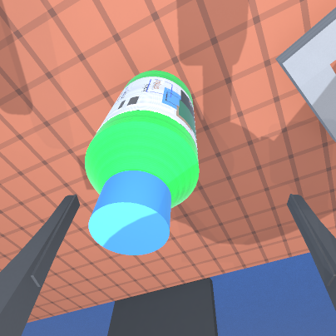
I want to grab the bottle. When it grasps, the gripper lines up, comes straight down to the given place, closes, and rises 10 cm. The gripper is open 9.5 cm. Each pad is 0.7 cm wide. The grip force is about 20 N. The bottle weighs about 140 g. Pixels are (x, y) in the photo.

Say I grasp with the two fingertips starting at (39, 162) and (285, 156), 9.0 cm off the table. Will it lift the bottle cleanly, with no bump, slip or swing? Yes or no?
No
